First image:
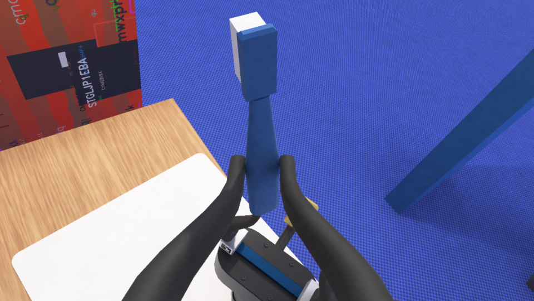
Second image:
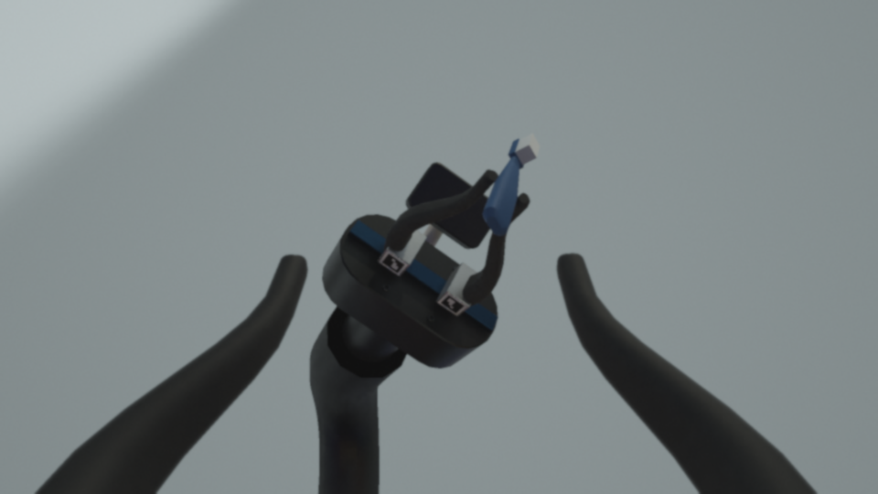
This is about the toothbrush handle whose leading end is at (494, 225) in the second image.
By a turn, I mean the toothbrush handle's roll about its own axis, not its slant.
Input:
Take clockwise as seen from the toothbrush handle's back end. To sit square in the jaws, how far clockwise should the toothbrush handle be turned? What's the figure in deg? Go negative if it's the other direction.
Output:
24
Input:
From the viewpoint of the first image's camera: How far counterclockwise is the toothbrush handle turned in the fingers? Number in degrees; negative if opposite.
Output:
24
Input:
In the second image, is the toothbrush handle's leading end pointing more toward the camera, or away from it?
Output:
Toward
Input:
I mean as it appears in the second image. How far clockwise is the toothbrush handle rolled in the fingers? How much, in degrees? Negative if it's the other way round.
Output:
24
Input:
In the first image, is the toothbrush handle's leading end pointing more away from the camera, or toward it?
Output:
Away
